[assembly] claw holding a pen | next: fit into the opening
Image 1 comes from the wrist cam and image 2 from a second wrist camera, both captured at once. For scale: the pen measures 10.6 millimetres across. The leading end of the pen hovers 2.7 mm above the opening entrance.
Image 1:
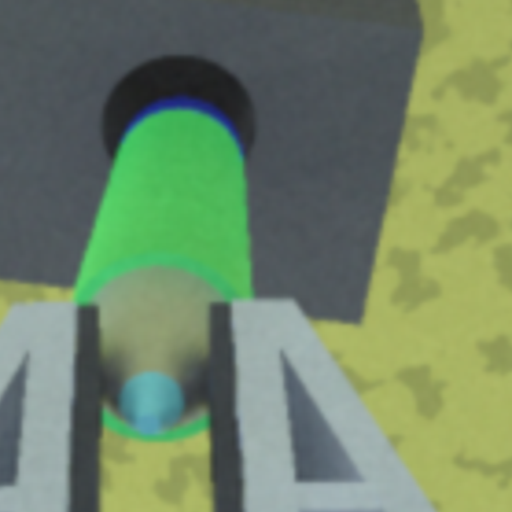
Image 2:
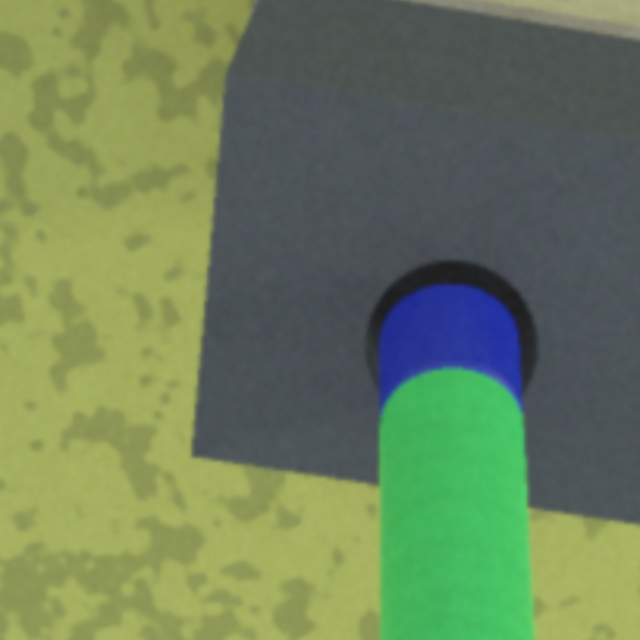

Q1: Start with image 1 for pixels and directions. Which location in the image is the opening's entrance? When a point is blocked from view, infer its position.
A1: x=178, y=126
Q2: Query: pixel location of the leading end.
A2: x=181, y=158
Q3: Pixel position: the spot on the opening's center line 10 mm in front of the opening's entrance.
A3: x=180, y=177
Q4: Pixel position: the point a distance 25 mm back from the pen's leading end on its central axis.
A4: x=176, y=195
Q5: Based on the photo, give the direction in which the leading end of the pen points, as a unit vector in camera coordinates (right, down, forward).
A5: [0.02, -0.20, 0.98]
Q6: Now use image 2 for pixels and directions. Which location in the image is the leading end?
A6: x=448, y=335
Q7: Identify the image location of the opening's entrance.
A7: x=451, y=348
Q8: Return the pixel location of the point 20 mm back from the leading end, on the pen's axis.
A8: x=453, y=508
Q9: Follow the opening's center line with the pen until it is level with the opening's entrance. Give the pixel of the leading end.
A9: x=449, y=325
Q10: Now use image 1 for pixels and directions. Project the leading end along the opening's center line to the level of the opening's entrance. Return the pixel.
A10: x=180, y=144
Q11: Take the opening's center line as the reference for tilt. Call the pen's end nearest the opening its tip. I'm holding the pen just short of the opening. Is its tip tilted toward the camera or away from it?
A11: Away from the camera.
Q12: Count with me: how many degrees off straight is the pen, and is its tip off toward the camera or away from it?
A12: 19.6 degrees, away from the camera.
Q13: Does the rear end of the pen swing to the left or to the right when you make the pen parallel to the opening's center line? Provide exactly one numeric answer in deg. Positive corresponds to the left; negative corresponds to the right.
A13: -1.0
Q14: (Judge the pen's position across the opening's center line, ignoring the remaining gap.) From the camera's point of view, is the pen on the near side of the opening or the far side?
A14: The far side.
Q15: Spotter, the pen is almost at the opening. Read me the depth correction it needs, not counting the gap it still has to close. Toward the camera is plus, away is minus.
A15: +1.8 mm
